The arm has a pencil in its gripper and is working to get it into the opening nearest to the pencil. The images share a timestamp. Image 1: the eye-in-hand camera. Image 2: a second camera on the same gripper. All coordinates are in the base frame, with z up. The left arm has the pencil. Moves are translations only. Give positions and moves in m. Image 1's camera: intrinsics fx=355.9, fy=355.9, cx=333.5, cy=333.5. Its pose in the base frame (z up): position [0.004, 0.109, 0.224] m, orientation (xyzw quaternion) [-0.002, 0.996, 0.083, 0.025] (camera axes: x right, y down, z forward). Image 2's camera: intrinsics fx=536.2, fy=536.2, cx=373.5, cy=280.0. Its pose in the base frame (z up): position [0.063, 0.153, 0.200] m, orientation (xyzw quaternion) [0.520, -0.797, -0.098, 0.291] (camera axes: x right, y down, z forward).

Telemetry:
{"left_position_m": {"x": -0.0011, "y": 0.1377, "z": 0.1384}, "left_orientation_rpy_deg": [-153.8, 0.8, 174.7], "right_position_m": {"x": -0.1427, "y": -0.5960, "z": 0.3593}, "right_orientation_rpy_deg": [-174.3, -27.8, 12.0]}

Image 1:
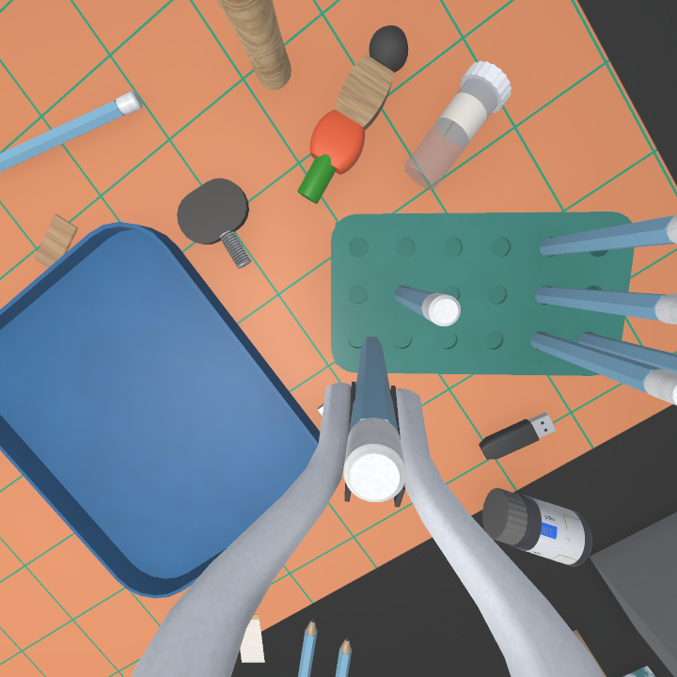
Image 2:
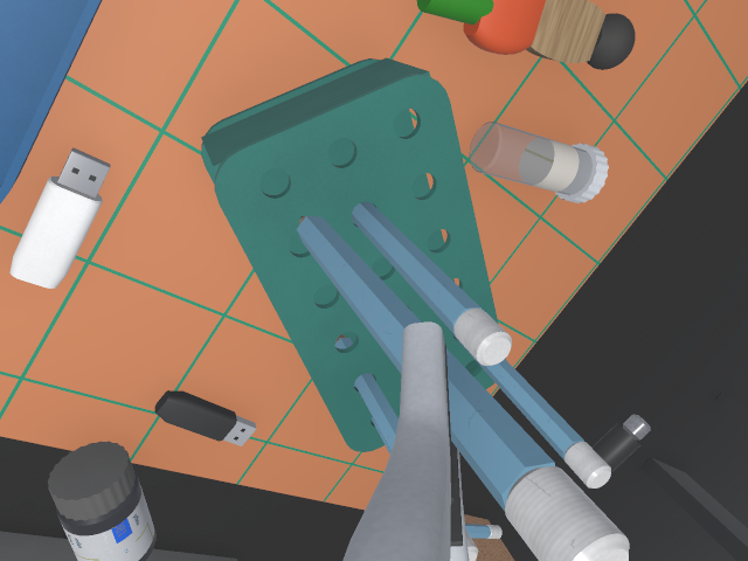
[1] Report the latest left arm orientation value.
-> [-153.8, 0.8, 174.7]
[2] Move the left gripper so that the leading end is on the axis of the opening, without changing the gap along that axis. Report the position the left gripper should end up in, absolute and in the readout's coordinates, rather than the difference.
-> {"x": 0.0054, "y": 0.1396, "z": 0.1384}
